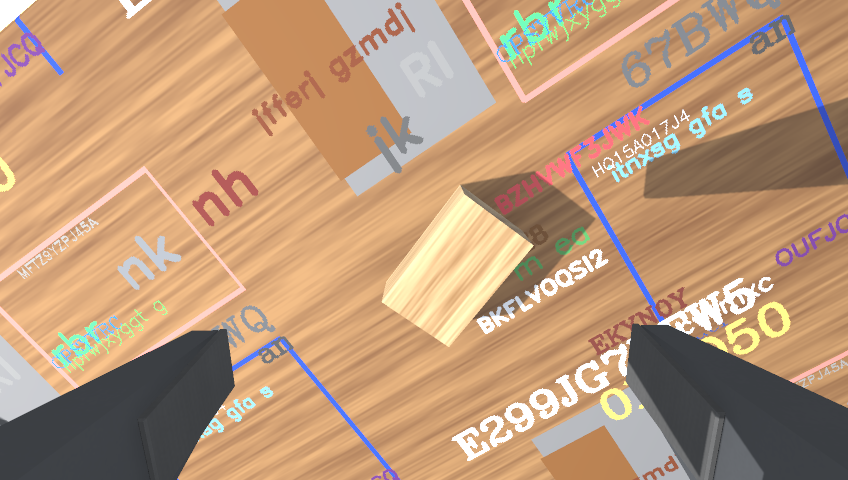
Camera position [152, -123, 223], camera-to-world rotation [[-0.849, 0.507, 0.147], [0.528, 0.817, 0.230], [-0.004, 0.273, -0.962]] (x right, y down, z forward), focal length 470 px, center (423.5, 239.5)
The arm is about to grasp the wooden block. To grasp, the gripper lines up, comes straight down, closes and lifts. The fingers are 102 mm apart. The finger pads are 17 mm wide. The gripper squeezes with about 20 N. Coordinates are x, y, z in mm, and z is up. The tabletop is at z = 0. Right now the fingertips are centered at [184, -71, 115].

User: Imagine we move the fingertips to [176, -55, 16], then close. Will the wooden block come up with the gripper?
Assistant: Yes.

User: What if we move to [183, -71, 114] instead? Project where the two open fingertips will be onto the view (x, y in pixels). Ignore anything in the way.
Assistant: [236, 354] and [632, 349]

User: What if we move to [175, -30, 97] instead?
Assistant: [358, 412] and [687, 408]

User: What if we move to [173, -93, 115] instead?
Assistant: [211, 267] and [630, 261]

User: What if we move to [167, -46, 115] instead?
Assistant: [338, 397] and [726, 392]
